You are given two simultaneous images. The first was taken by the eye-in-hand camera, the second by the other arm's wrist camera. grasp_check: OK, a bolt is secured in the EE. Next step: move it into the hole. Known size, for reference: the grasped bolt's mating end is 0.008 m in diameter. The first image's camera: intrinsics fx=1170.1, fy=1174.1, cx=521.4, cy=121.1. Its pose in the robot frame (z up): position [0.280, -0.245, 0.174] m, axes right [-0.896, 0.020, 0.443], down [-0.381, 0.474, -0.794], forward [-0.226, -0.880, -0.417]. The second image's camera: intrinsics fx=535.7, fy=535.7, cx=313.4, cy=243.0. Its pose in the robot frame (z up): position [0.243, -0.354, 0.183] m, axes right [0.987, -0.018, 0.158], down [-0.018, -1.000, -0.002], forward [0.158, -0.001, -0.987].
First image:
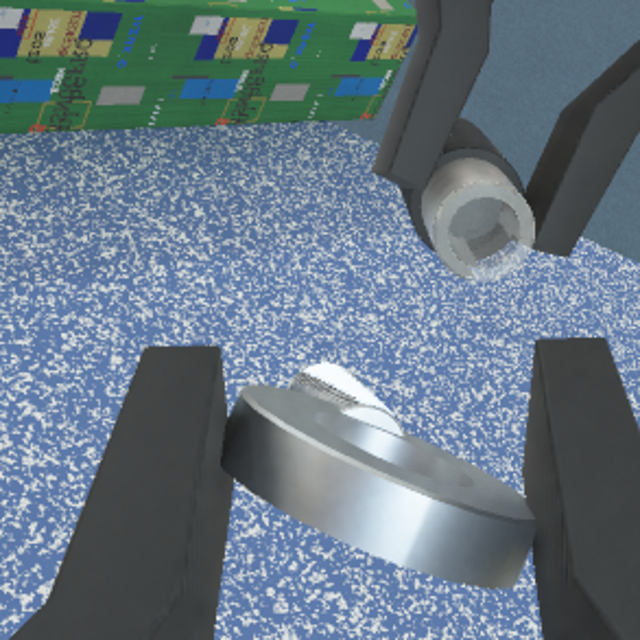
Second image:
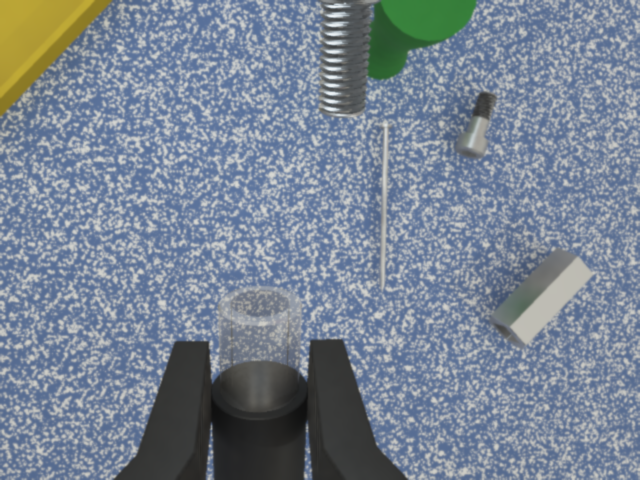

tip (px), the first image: [323, 402]
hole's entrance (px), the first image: [484, 233]
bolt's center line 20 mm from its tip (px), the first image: [360, 452]
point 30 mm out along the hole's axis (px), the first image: [531, 311]
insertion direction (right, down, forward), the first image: [-0.18, -0.16, 0.97]
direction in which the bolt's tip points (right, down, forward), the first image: [-0.31, 0.03, 0.95]
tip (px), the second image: [341, 110]
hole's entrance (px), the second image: [260, 302]
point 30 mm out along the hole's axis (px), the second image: [261, 97]
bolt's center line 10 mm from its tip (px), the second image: [344, 47]
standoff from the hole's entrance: 26.6 mm
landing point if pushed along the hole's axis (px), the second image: [333, 258]
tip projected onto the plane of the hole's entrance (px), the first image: [320, 315]
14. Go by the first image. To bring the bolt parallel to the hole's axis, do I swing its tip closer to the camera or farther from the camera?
closer
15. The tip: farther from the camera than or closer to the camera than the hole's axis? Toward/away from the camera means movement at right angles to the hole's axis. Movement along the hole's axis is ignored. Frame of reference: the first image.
farther
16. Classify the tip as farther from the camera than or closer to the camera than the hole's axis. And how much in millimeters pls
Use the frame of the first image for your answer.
3.9 mm farther
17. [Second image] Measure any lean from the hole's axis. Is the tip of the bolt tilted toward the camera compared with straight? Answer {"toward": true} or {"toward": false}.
{"toward": false}
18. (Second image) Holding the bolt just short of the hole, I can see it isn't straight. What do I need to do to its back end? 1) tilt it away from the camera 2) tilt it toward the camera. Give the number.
1
